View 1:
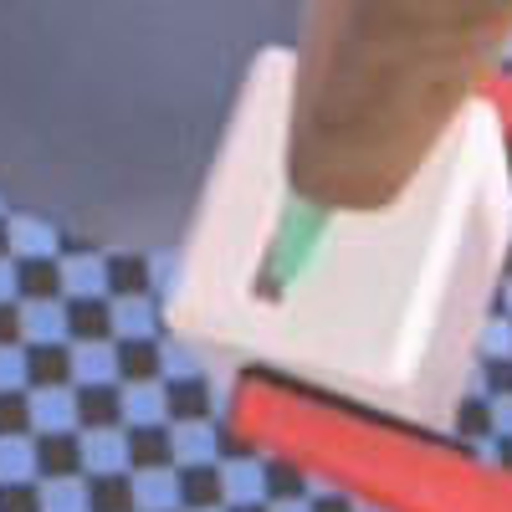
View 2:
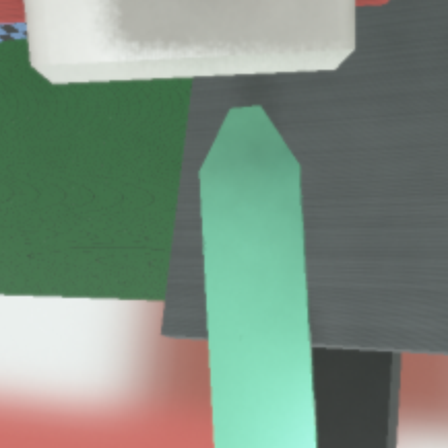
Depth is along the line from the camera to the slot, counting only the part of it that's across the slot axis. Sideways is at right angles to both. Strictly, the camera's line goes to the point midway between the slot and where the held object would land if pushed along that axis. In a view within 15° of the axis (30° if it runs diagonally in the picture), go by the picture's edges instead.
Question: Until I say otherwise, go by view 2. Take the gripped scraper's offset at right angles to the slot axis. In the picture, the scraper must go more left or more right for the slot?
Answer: More left

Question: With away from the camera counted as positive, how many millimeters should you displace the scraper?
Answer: 1.3 mm

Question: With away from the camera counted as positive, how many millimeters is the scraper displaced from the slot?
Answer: -1.3 mm

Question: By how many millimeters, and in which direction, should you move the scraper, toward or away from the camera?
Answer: 1.3 mm away from the camera

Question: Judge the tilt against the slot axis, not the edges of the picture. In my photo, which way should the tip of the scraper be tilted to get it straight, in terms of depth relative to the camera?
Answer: Toward the camera

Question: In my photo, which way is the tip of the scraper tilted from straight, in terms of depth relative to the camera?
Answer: Away from the camera

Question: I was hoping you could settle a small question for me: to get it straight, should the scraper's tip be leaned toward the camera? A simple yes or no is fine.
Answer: Yes
